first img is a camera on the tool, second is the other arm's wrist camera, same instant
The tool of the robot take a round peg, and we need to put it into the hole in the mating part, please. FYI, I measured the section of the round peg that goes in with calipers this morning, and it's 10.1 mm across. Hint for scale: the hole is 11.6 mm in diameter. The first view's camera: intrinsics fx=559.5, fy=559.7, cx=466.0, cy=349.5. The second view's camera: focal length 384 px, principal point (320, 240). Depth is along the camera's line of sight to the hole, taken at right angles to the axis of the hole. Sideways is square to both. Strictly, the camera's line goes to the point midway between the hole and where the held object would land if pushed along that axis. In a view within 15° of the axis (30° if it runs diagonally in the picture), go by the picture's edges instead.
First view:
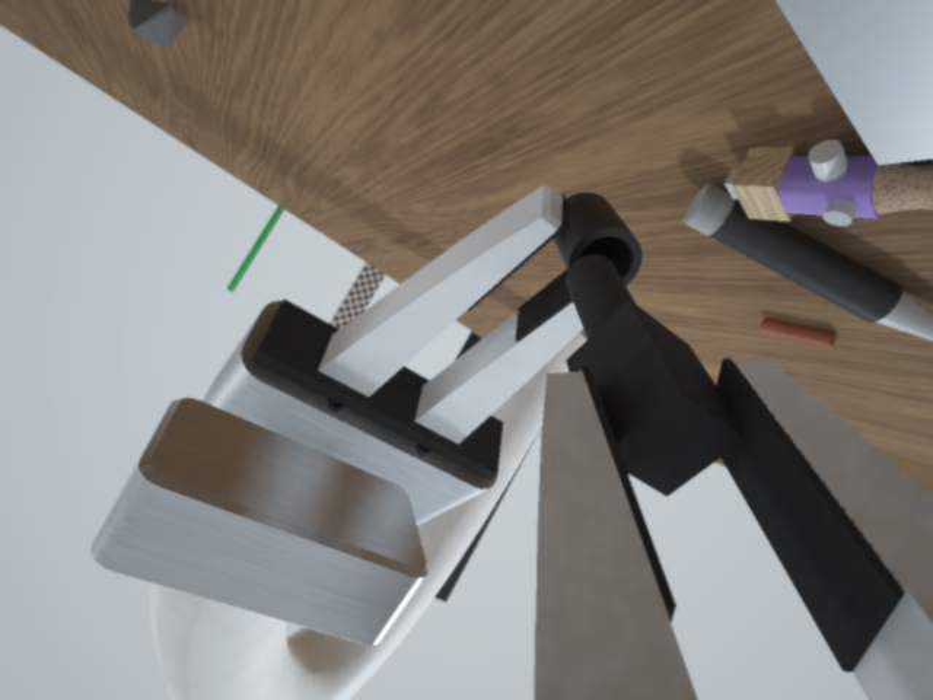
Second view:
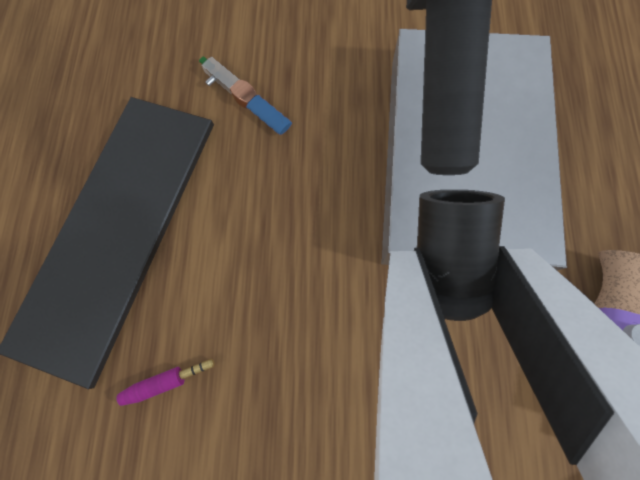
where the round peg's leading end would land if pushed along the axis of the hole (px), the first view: (583, 263)
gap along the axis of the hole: 5 mm
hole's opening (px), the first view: (605, 262)
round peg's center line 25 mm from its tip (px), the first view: (621, 340)
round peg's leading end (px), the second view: (448, 172)

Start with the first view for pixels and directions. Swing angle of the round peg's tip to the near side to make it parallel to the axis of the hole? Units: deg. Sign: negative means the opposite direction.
1
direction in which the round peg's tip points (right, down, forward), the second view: [0.04, 0.95, 0.31]

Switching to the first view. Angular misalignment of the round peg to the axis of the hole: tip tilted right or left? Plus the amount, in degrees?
1° right
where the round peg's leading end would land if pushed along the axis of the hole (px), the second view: (446, 199)
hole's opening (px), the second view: (460, 196)
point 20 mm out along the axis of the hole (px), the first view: (633, 309)
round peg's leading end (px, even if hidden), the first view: (589, 274)
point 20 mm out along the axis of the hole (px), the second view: (470, 86)

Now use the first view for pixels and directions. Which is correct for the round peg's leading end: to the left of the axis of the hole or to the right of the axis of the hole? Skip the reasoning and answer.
left

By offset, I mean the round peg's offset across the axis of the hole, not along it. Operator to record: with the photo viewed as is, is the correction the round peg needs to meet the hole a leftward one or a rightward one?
Rightward
